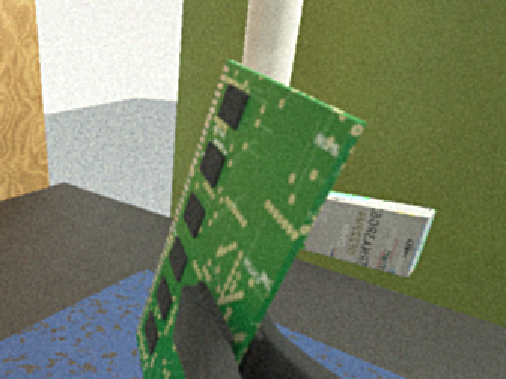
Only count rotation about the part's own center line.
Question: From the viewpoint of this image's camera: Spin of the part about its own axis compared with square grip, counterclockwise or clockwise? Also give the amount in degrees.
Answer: Clockwise, 9°
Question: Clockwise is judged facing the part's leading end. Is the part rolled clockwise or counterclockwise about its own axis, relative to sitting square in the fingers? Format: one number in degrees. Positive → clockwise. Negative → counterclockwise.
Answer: -9
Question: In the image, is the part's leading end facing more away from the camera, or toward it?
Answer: Away
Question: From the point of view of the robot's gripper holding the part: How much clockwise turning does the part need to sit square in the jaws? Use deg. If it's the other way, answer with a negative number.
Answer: -9
